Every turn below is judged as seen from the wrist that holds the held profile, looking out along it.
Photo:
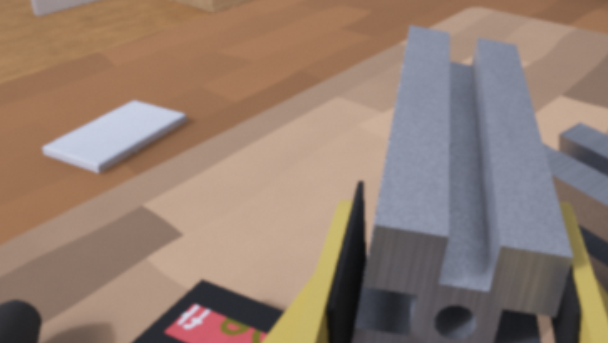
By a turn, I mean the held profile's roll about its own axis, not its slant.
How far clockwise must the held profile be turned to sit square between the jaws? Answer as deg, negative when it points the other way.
-11
